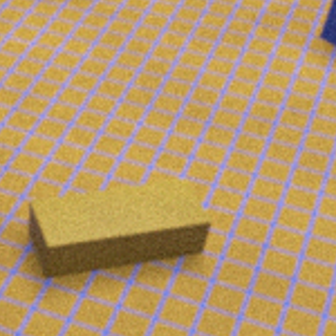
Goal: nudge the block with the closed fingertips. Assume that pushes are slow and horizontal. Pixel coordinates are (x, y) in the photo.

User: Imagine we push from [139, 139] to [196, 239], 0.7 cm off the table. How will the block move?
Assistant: It slides, and turns clockwise by about 40° (seen from above).

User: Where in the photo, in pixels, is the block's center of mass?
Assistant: [117, 227]
